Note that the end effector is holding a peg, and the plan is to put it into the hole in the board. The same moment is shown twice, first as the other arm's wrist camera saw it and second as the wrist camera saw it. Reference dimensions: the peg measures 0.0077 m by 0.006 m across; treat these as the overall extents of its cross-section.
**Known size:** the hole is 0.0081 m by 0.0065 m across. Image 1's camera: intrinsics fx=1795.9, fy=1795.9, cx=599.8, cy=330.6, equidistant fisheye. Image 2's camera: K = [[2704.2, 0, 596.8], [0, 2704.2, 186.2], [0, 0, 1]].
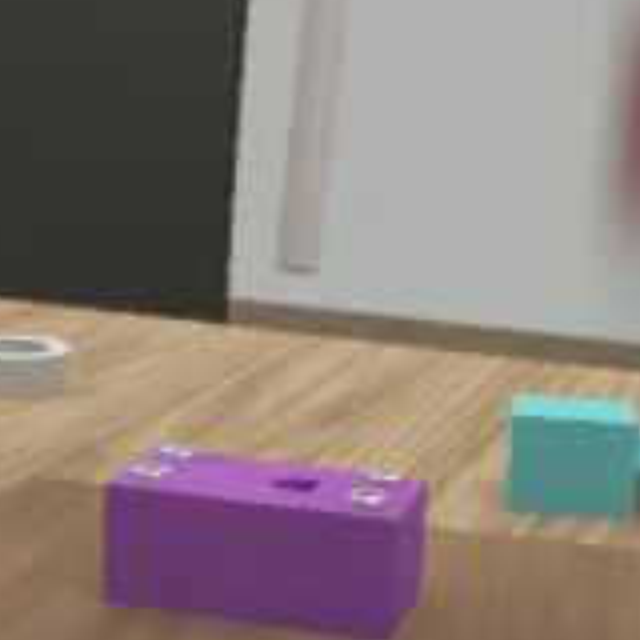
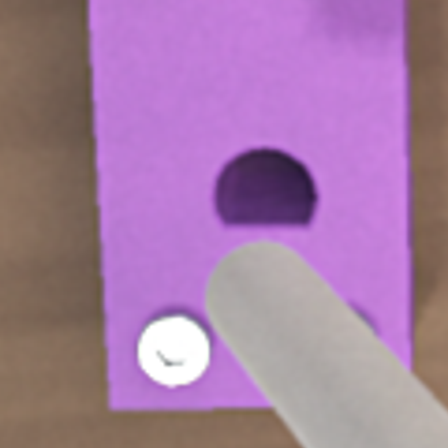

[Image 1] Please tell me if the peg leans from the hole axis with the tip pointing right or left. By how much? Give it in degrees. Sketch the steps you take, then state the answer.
Tip at [299, 270]
30 mm back along its center line: [320, 74]
If it were straight, that would be at [314, 67]
The difference has a component of 6.7 px right
At about 6.72 px/mm, that's 6.7 / 6.72 = 1.0 mm
Its tail end leans asin(1.0 / 30) = 2° that way, so its tip points left
=> left, 2°

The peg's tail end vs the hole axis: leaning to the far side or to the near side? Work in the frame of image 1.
far side

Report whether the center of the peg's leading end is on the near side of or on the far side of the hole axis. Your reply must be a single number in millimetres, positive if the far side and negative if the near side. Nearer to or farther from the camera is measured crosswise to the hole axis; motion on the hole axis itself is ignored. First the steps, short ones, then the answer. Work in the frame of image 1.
Image 1: tip at [299, 270], hole at [299, 483]
Image 2: tip at [260, 295], hole at [265, 198]
Let g be the gap along the axis, d the offset away from image 1's camera, and s the offset to the right in image 1
s ≈ -1.8 mm
In image 1 it looks 31.4 mm out along the axis: 0.97 g + 0.26 d = 31.4
In image 2 it looks 1.3 mm across the axis (right is positive): 0.87 d + 0.49 s = 1.3
Solving: g = 31.7 mm, d = 2.5 mm
=> 2.5
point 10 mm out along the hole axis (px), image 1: [303, 418]
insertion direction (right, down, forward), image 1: [-0.09, 0.98, 0.16]
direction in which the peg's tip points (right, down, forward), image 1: [-0.07, 0.99, -0.13]
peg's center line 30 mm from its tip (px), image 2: [375, 430]
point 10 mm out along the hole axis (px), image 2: [256, 235]
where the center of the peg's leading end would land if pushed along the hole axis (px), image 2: [289, 169]
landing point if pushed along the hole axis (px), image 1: [287, 478]

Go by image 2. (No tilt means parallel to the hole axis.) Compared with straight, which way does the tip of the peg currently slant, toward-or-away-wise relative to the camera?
Away from the camera

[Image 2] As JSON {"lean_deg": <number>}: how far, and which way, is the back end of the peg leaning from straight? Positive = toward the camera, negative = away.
{"lean_deg": 7}

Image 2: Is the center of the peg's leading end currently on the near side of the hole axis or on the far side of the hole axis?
near side

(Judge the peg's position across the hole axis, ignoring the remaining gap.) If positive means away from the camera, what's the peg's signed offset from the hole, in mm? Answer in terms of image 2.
-2.8 mm
